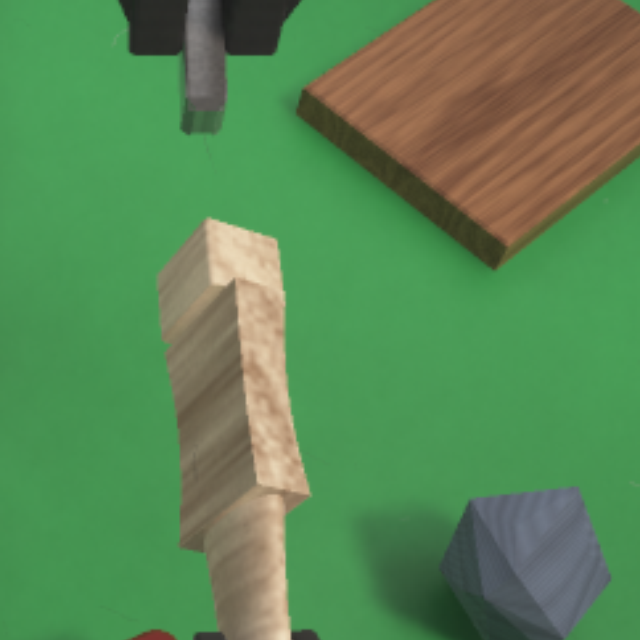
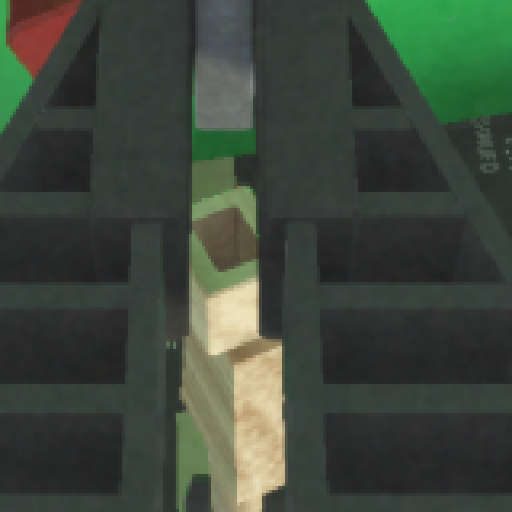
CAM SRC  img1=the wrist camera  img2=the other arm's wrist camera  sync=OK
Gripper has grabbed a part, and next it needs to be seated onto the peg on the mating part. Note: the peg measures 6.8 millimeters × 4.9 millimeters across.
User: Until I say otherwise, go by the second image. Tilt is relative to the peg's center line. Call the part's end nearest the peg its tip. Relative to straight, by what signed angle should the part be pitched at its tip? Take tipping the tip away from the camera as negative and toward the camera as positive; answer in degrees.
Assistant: +9.5°
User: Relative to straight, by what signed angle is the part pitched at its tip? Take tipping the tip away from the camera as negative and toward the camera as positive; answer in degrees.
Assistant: -9.5°
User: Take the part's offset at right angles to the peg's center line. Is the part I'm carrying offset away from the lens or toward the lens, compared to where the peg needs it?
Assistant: It's offset toward the lens.
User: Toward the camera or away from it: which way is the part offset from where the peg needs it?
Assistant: Toward
